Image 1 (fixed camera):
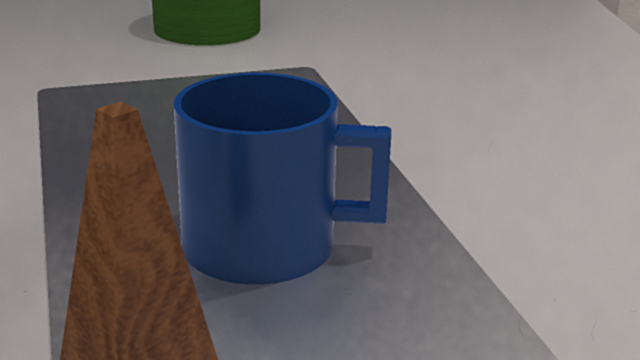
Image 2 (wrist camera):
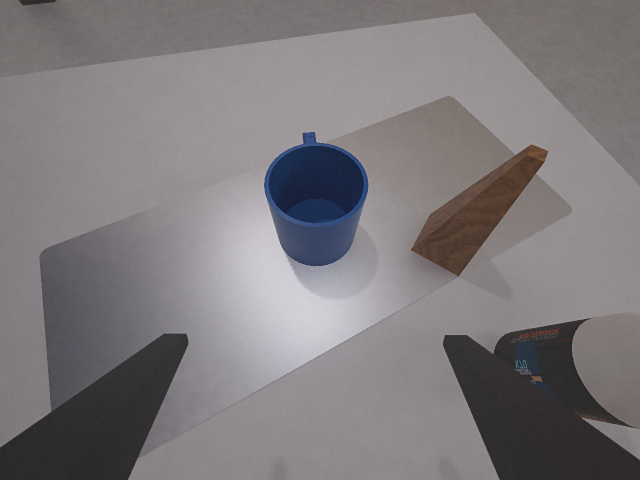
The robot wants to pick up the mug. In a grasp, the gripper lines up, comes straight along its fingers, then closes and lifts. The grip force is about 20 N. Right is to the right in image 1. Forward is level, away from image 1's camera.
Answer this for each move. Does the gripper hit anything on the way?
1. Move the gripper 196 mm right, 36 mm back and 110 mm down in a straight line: Yes.
